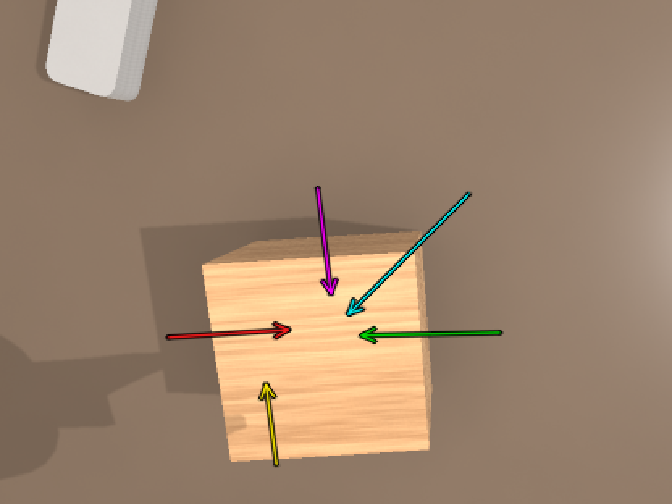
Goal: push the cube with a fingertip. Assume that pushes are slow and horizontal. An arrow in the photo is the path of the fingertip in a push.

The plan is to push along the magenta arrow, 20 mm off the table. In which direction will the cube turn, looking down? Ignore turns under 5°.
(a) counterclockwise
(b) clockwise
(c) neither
c
